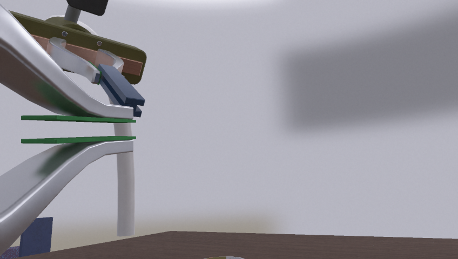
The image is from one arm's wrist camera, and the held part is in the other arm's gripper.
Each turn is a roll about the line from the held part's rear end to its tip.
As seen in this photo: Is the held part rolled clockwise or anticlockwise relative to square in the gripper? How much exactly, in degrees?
anticlockwise, 2°
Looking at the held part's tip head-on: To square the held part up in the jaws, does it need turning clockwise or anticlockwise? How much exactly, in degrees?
clockwise, 2°
